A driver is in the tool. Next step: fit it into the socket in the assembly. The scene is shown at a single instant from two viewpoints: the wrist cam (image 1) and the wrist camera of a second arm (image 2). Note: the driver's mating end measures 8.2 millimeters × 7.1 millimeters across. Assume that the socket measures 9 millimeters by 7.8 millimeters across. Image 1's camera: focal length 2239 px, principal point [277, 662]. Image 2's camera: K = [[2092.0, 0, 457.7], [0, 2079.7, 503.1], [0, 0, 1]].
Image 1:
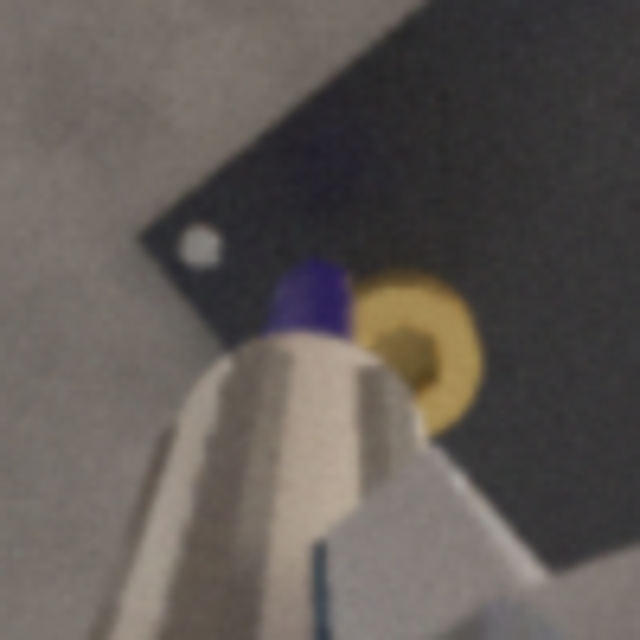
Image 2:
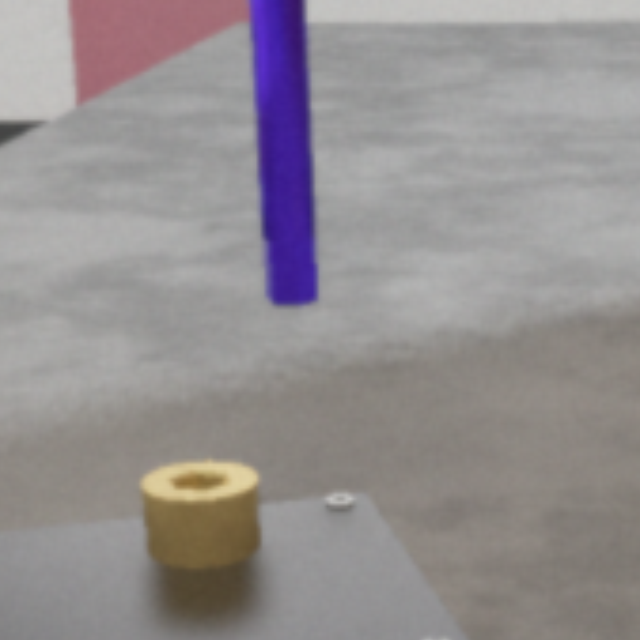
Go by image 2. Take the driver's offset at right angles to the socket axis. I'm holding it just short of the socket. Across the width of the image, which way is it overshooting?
To the right.
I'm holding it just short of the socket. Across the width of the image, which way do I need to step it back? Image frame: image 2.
To the left.
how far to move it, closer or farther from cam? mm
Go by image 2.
closer, 2.3 mm
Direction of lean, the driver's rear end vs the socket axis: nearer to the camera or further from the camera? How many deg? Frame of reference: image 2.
0°
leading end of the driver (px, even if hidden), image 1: [315, 296]
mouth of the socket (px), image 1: [402, 364]
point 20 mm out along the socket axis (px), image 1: [406, 402]
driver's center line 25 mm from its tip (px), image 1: [311, 343]
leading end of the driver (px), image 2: [292, 301]
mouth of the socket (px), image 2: [199, 480]
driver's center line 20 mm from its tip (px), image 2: [285, 168]
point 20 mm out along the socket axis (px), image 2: [191, 353]
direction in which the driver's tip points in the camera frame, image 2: [0.02, 0.94, 0.34]
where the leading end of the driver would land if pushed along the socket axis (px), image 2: [300, 470]
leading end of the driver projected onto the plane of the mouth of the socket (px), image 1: [318, 255]
